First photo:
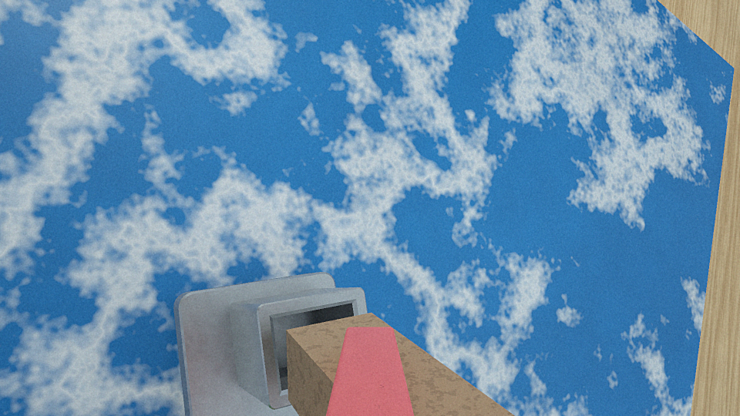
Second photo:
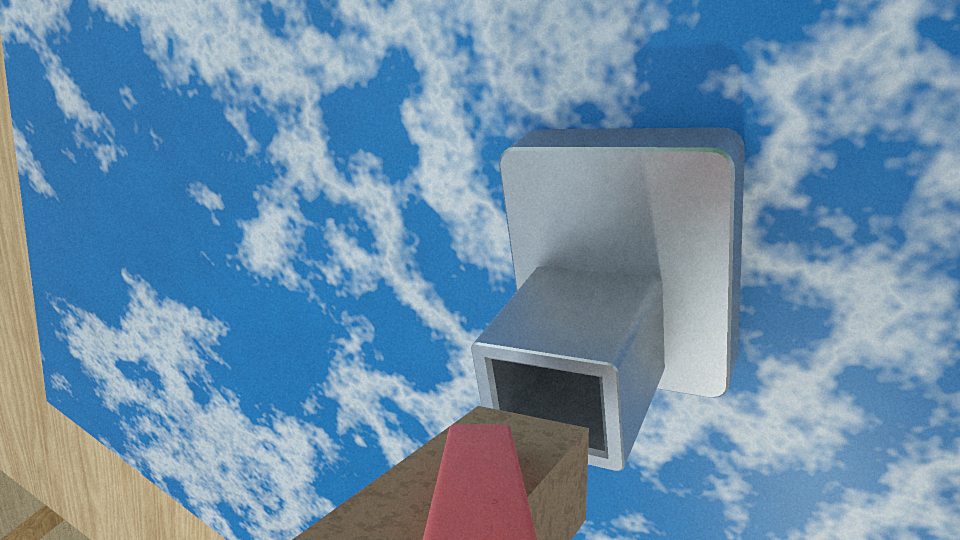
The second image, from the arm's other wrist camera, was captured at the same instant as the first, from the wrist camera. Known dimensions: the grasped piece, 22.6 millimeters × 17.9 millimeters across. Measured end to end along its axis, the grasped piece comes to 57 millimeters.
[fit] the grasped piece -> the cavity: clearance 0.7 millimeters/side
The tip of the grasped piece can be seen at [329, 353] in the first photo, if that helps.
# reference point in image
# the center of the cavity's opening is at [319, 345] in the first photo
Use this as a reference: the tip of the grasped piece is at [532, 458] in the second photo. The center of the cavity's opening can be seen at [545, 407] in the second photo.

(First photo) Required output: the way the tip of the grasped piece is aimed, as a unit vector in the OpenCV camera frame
[-0.47, -0.16, 0.87]

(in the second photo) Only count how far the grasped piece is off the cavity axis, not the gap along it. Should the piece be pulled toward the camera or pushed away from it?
pushed

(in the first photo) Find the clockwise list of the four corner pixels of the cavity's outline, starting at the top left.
[273, 318], [353, 303], [363, 370], [282, 391]

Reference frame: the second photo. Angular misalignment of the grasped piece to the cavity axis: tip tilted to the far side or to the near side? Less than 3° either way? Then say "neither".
Far side

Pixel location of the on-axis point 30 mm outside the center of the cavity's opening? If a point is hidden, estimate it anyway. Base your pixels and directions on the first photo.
[367, 356]

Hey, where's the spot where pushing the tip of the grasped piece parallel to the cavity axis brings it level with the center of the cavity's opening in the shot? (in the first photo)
[308, 347]

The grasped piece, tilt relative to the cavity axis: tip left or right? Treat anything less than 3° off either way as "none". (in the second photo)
Right

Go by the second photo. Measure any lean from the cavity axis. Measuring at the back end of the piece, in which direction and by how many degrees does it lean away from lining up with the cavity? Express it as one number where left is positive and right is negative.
+8°

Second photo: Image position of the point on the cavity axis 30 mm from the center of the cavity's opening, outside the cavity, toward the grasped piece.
[482, 512]

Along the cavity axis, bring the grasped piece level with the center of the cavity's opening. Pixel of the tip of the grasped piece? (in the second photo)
[560, 410]

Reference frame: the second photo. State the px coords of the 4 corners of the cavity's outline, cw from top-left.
[489, 361], [597, 379], [603, 454], [501, 431]
